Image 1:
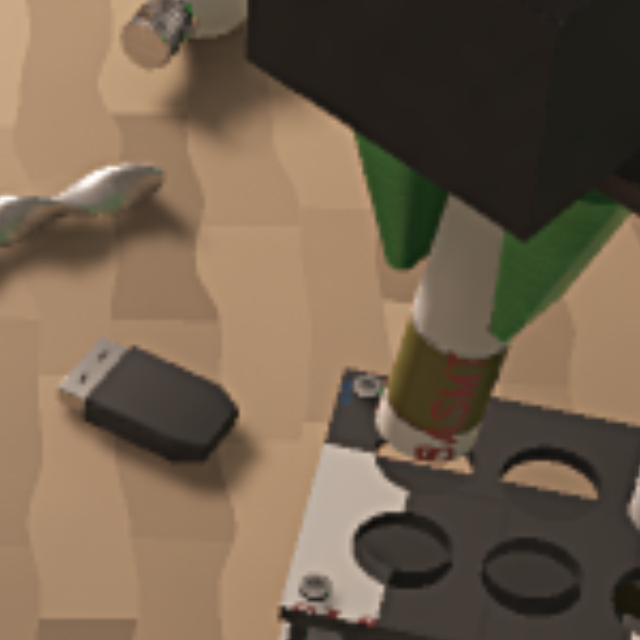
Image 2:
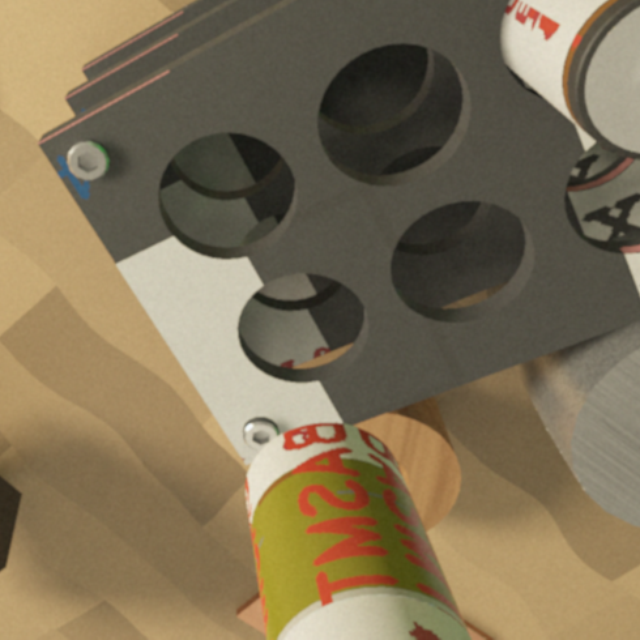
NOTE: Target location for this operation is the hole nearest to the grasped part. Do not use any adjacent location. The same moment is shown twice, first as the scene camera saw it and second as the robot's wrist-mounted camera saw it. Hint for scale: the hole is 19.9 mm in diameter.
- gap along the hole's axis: 34 mm
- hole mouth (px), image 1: (403, 549)
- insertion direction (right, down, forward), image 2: [0.11, -0.46, 0.88]
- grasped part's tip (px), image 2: (322, 485)
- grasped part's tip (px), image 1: (425, 427)

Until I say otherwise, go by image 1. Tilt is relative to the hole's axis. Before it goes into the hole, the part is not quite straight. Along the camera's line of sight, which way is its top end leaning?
Away from the camera

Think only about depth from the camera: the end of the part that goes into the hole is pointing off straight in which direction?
Toward the camera
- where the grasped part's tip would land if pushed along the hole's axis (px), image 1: (399, 551)

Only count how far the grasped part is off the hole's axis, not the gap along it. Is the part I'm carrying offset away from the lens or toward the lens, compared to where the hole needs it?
It's offset toward the lens.
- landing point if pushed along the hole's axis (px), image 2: (300, 334)
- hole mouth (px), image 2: (302, 330)
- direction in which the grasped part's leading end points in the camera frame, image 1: [-0.12, 0.58, 0.80]

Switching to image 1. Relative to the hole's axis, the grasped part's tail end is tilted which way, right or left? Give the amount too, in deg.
6° right

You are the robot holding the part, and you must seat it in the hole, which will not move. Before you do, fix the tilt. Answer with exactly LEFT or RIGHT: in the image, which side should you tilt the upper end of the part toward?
LEFT
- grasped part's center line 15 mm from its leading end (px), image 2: (347, 576)
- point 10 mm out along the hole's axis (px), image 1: (410, 514)
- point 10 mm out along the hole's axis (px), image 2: (307, 367)
